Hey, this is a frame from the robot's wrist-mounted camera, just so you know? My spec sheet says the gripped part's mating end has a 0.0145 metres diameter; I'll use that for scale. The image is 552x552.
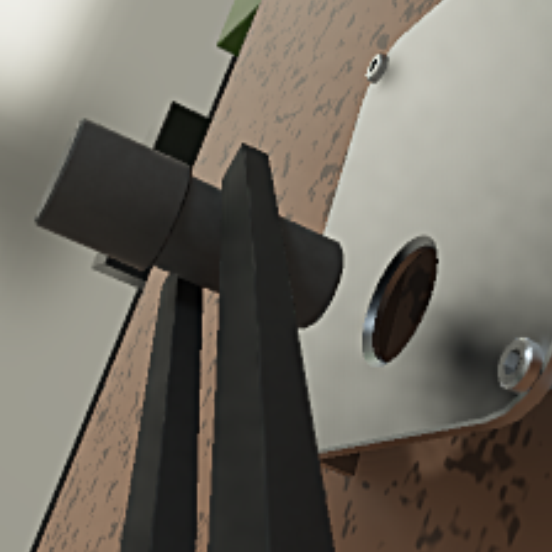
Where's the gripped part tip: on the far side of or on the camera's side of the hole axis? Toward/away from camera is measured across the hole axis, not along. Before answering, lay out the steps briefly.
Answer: Leading end at (322, 286), hole at (398, 300)
Gap along the axis ≈ 9.5 mm
Pushed straight in, it lands at (376, 310)
Its miss has a component of 16.2 px away from the camera
Scale that way ≈ 2.52 px/mm
Offset = 16.2 / 2.52 = 6.4 mm
Answer: Far side
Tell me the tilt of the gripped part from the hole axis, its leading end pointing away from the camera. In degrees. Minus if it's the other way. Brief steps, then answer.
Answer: If it were straight, the gripped part would be seen about 71° from end-on
It's seen about 71° from end-on
Its back end leans 71 - 71 = 0°
Answer: 0
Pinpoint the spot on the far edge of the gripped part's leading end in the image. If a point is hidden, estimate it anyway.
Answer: (311, 281)
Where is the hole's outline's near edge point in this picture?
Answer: (422, 310)
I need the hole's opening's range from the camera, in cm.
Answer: 16.1 cm
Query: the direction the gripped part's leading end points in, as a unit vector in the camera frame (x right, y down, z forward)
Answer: [0.89, 0.40, 0.21]
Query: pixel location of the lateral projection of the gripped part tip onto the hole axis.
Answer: (343, 275)
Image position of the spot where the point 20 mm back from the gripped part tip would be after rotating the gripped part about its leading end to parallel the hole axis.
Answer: (205, 235)
